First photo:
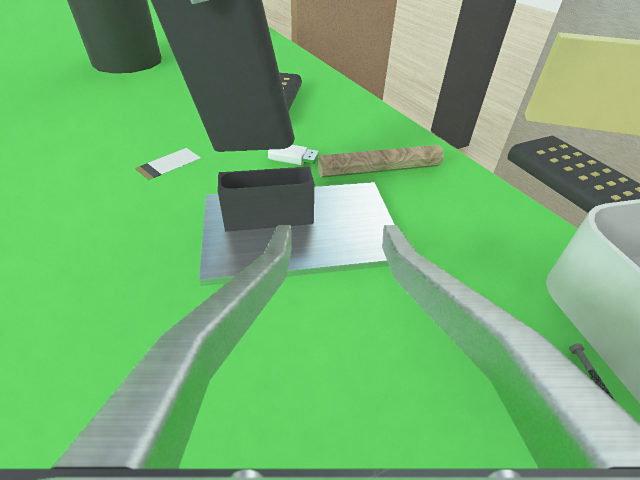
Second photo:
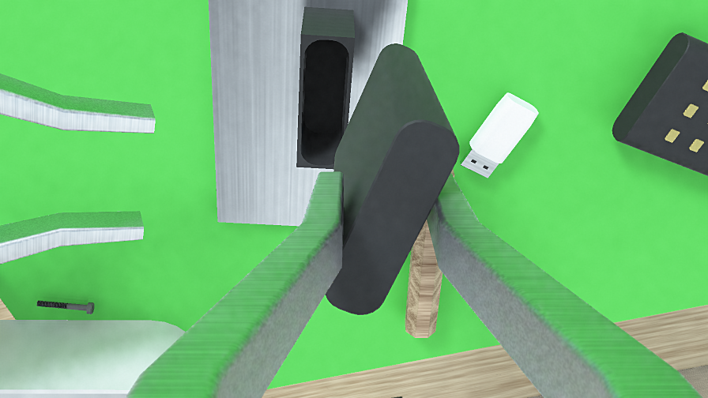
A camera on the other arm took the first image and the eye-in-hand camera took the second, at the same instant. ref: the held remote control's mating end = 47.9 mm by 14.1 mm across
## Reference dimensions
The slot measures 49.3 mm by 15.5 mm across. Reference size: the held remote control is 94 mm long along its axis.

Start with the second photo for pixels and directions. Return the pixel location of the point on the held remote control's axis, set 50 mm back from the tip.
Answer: [381, 158]
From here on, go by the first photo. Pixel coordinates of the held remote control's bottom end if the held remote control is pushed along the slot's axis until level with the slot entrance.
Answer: [255, 161]
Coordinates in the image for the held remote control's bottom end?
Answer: [253, 143]
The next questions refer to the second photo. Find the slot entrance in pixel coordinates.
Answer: [324, 106]
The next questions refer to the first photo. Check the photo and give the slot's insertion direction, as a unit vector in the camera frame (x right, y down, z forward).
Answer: [-0.03, 0.73, 0.68]
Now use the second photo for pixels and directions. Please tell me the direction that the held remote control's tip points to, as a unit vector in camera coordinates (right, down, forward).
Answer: [0.00, -0.38, 0.93]
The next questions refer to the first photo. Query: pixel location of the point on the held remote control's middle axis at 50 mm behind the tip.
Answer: [223, 52]
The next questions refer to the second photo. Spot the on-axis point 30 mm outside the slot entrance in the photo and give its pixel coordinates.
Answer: [322, 147]
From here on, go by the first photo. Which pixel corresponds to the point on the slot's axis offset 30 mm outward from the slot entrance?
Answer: [262, 127]
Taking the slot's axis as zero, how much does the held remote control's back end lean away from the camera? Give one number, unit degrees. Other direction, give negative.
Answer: -2
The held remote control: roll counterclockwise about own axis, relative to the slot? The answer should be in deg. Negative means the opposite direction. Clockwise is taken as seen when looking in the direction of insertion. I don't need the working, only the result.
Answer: -19
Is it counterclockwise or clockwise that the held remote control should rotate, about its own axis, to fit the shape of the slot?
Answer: counterclockwise
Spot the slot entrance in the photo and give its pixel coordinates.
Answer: [265, 178]
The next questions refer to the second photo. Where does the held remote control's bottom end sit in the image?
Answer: [376, 111]
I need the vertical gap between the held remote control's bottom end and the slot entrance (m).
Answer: 0.0117 m
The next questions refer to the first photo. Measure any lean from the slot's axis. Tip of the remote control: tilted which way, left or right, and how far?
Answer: 11° to the right
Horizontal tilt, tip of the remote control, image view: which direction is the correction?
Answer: Left
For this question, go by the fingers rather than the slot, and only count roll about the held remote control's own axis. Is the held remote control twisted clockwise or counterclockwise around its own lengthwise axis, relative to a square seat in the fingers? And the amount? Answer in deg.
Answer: clockwise, 23°
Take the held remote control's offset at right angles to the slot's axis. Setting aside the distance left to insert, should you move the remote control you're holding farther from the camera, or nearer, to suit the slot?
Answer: Nearer
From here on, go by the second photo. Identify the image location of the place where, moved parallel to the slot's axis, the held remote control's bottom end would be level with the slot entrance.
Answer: [374, 96]
